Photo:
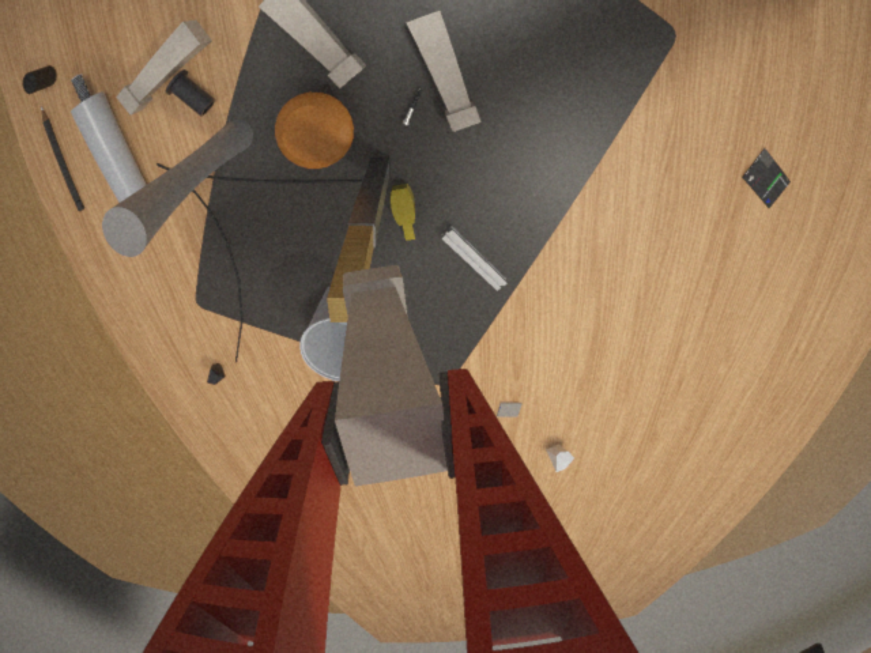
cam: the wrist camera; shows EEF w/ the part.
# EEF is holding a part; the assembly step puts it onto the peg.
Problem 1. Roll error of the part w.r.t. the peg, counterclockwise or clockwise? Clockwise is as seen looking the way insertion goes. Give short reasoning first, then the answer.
Across its leading end, its midline runs from [347, 298] to [402, 289]
Matched to the peg, that would run from [346, 295] to [402, 292]
So it's rolled about 6° counterclockwise
Answer: counterclockwise

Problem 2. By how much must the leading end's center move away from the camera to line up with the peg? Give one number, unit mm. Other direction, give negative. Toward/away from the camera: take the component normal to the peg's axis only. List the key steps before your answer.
Leading end at [374, 294], peg at [343, 310]
Gap along the axis ≈ 6.3 mm
Pushed straight on, it lands at [376, 283]
Its miss has a component of 32.5 px towards the camera
Scale that way ≈ 2.22 px/mm
Offset = 32.5 / 2.22 = 14.6 mm
Answer: 14.6

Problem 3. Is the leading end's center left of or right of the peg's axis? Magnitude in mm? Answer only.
right, 9.8 mm

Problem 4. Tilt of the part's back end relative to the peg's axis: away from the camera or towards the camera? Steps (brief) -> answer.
Leading end at [374, 294]
50 mm back along its center line: [385, 378]
If it were straight, that would be at [358, 407]
The difference has a component of 28.9 px towards the camera
At about 2.64 px/mm, that's 28.9 / 2.64 = 10.9 mm
Its back end leans asin(10.9 / 50) = 13° that way, so its leading end points away from the camera
Answer: towards

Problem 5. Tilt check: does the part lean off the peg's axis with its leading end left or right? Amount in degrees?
left, 6°

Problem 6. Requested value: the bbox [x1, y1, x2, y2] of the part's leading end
[342, 264, 405, 322]

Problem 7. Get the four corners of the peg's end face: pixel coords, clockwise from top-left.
[327, 297], [357, 298], [359, 322], [330, 322]

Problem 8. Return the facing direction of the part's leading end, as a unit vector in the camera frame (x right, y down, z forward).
[-0.18, -0.47, 0.87]

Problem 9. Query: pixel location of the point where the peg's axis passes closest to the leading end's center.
[341, 321]

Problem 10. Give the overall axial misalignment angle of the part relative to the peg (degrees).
14°

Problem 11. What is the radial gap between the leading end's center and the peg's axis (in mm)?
17.6 mm
